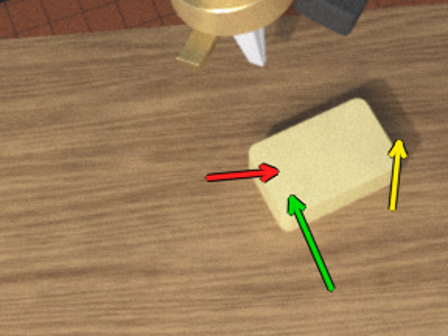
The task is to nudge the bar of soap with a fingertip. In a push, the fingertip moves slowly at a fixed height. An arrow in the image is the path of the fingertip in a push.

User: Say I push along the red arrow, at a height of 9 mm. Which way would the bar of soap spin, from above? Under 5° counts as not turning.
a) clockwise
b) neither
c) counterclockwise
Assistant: b
